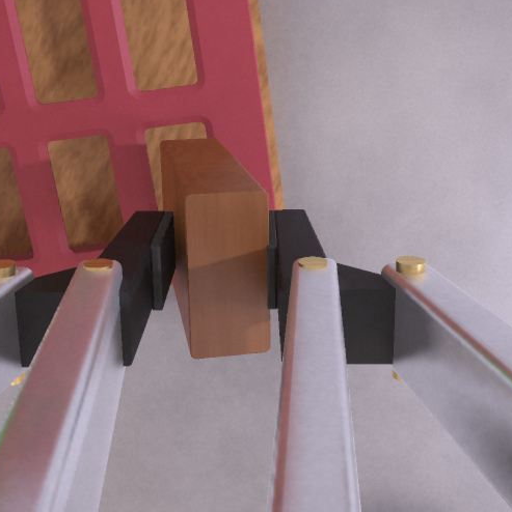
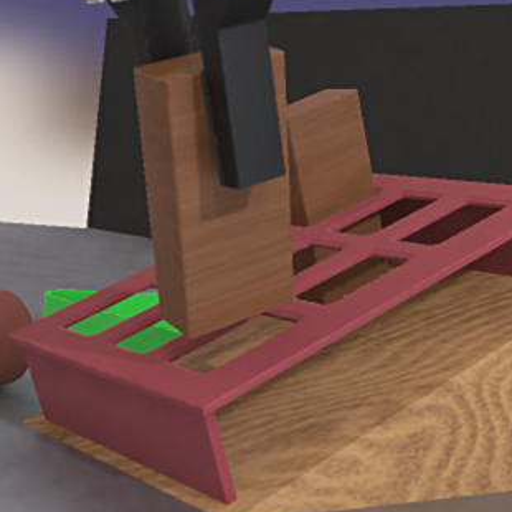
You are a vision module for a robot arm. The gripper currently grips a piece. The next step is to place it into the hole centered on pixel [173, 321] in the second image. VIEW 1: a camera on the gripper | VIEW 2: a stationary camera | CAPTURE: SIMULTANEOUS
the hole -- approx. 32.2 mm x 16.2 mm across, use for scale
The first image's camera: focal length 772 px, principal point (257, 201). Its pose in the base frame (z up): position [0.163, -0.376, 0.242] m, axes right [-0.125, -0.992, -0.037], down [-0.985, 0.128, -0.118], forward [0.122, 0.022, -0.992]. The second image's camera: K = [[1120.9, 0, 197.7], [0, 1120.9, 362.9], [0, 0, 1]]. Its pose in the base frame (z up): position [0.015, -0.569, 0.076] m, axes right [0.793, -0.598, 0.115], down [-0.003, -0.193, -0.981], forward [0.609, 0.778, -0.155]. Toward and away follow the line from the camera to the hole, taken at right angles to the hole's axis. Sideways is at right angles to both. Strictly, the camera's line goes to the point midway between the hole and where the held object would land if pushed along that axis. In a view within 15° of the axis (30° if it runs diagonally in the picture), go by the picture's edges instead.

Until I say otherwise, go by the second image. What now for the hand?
Swing the piece's rear end 8° left and 7° away from the camera, pivoting on its tip. Twist it 7° counterclockwise, as seen from its rear end. Shift the piece 14.3 mm left and 24.9 mm away from the camera. Then slide it straight in.
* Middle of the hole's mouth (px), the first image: (87, 197)
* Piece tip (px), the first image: (191, 198)
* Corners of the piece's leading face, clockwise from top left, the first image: (159, 140), (219, 137), (222, 254), (165, 258)
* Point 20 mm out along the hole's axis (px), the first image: (71, 222)
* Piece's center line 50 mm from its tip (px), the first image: (219, 256)
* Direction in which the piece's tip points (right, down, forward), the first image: [-0.19, -0.23, 0.95]
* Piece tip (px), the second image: (227, 309)
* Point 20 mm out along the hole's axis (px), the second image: (155, 252)
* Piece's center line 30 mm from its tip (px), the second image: (219, 196)
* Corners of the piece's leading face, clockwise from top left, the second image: (158, 317), (261, 280), (295, 301), (190, 340)
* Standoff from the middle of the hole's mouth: 9.1 mm
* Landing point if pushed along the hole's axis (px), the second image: (235, 341)
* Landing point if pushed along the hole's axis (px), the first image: (193, 188)
